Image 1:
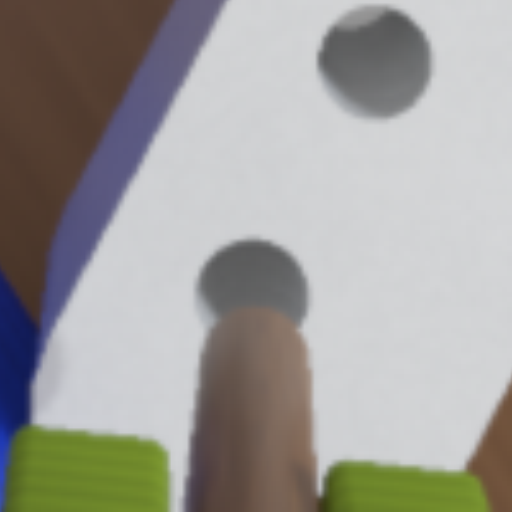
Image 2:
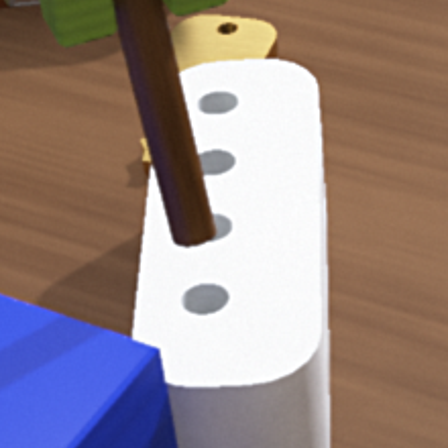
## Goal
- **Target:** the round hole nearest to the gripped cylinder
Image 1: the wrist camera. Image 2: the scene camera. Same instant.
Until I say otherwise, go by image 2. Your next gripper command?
Tilt the gripped cylinder's rear end 5° right and 6° toward the camera, pivoting on its tip. Then push it straight in.
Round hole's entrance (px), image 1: (252, 296)
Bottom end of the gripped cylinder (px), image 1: (254, 364)
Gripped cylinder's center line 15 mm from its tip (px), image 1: (252, 434)
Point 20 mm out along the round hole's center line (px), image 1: (265, 431)
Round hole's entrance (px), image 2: (205, 298)
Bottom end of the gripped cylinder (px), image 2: (194, 234)
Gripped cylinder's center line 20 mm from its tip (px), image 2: (158, 91)
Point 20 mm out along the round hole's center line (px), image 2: (186, 173)
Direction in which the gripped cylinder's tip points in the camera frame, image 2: [0.17, 0.73, 0.66]
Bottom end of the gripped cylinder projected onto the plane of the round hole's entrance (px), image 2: (203, 299)
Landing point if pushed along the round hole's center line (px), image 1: (248, 296)
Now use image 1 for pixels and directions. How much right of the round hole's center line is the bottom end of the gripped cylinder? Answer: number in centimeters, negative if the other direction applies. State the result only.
-0.02
